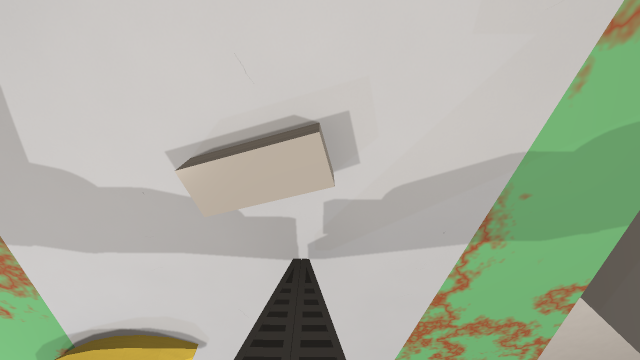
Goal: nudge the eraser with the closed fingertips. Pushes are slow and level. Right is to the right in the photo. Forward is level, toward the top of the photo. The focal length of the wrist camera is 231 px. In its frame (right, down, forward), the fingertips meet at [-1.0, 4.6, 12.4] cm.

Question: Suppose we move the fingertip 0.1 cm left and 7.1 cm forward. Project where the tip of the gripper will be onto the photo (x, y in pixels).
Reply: [292, 139]

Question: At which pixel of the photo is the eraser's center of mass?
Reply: [259, 171]

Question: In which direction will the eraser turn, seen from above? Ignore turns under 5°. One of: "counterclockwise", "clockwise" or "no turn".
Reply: counterclockwise

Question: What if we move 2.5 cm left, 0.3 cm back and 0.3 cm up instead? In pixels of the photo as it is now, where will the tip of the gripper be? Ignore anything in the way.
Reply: [254, 274]
